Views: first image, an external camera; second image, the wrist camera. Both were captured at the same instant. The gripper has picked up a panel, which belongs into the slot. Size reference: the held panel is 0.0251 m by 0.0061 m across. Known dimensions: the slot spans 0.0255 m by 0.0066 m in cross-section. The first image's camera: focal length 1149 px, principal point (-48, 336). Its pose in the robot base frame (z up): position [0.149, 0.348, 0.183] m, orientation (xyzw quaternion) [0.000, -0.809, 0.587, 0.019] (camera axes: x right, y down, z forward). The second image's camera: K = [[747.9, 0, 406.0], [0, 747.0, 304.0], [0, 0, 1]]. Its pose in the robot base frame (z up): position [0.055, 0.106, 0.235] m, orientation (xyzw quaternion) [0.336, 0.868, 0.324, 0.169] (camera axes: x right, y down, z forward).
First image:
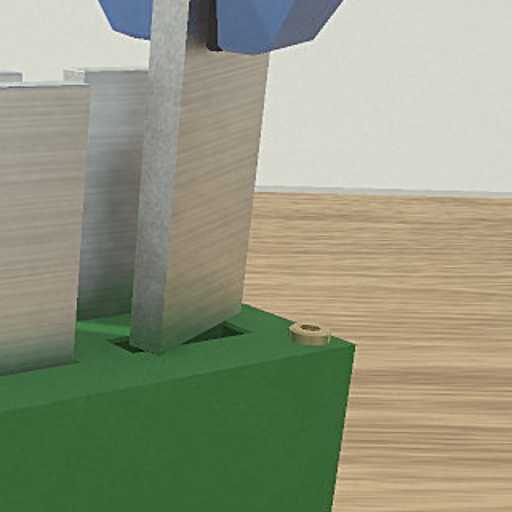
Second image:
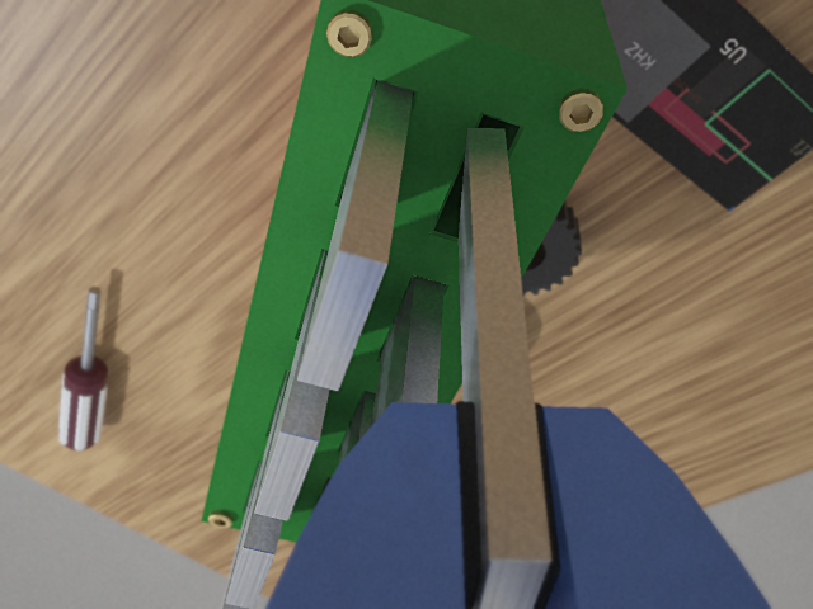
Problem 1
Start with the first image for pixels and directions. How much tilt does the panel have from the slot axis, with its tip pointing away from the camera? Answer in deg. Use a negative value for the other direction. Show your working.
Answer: If it were straight, the panel would be seen about 73° from end-on
It's seen about 67° from end-on
Its back end leans 73 - 67 = 6° toward the camera, so its tip points away from the camera
Final answer: +6

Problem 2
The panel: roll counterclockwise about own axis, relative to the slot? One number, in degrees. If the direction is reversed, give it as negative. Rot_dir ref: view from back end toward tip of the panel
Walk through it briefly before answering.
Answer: Across its tip, its midline runs from (171, 323) to (201, 333)
Matched to the slot, that would run from (175, 322) to (198, 335)
So it's rolled about 17° counterclockwise
Final answer: +17

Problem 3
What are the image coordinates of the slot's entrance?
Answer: (180, 336)

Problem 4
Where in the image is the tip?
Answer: (186, 328)

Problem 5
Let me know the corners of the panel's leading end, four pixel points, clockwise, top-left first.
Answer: (129, 345), (210, 303), (240, 312), (159, 356)

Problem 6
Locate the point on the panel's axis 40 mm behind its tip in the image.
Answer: (208, 96)

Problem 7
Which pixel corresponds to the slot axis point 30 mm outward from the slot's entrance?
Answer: (196, 162)

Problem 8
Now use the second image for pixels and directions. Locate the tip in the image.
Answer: (479, 187)

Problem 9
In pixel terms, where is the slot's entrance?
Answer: (474, 183)

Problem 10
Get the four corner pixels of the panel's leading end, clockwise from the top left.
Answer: (467, 127), (504, 127), (490, 240), (458, 239)

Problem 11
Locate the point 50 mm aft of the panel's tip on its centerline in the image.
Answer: (495, 433)

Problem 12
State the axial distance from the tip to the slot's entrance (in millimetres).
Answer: 1.5 mm

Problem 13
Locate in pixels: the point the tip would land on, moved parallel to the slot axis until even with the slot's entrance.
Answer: (479, 182)

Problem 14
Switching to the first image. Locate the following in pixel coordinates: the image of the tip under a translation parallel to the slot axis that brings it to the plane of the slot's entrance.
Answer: (185, 337)
